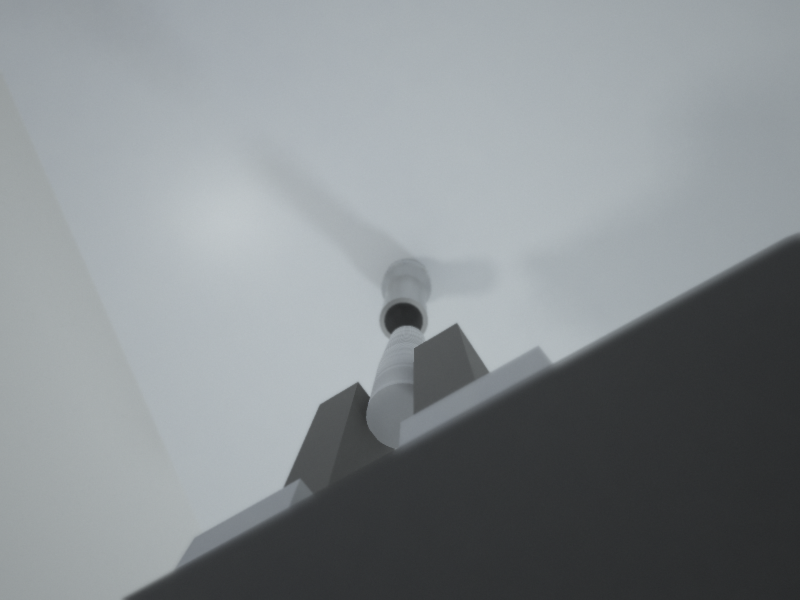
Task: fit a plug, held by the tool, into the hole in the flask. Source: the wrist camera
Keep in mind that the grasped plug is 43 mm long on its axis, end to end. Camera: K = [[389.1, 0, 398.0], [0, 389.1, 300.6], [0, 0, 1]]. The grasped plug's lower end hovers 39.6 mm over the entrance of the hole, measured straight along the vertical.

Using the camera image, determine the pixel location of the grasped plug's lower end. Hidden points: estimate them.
(407, 343)

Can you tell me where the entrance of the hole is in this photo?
(403, 321)

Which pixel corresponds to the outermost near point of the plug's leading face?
(408, 325)

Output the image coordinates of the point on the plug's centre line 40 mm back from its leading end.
(404, 409)

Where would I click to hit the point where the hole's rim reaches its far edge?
(402, 339)

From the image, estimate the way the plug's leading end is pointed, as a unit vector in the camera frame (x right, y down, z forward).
[0.04, -0.28, 0.96]

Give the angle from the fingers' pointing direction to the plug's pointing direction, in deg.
0°

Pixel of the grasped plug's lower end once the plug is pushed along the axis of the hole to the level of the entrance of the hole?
(409, 307)

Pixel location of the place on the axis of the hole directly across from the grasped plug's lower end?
(400, 360)

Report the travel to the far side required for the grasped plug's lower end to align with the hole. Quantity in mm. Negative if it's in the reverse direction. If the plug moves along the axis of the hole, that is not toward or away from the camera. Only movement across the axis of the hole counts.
6.3

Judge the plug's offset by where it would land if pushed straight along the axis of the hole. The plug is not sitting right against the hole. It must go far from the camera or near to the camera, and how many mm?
Far from the camera, by 6.3 mm.

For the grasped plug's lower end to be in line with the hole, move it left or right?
left
